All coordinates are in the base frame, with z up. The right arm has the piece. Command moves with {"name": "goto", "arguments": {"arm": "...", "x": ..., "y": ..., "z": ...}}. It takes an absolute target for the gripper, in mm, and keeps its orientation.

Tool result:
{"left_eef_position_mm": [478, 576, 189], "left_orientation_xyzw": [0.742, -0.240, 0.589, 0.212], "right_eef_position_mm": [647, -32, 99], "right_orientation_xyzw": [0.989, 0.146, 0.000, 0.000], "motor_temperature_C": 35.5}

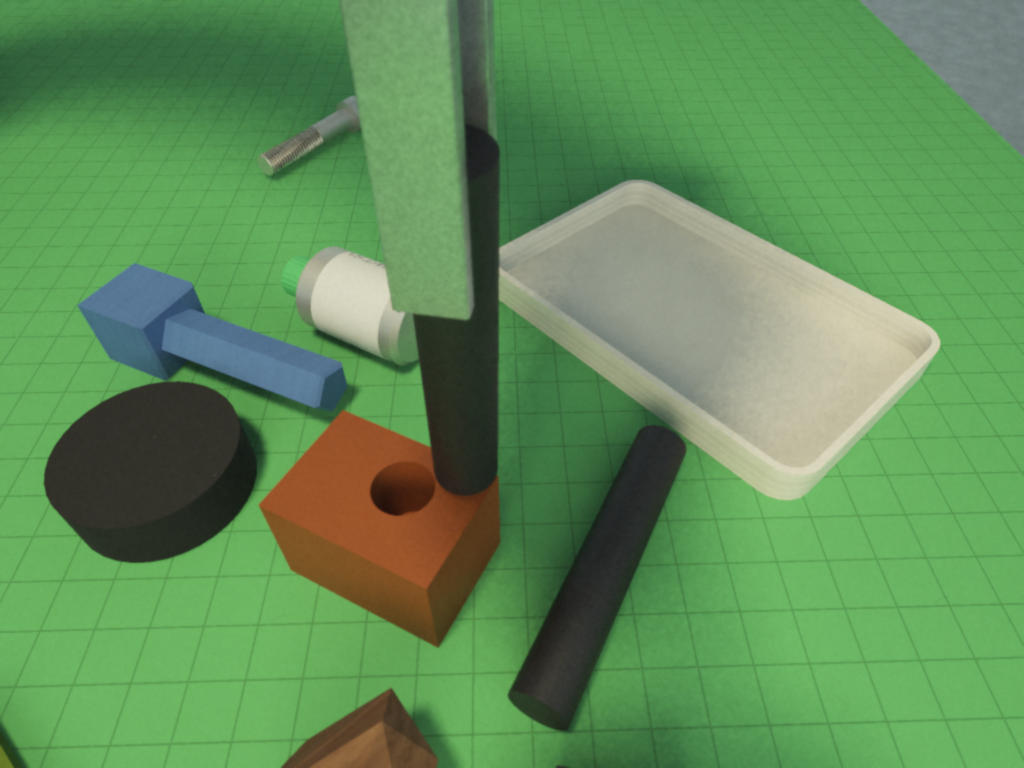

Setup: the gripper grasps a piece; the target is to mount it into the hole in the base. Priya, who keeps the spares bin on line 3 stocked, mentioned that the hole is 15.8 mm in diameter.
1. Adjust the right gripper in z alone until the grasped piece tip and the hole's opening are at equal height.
{"name": "goto", "arguments": {"arm": "right", "x": 647, "y": -32, "z": 95}}
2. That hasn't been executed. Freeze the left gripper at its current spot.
{"name": "goto", "arguments": {"arm": "left", "x": 478, "y": 576, "z": 189}}
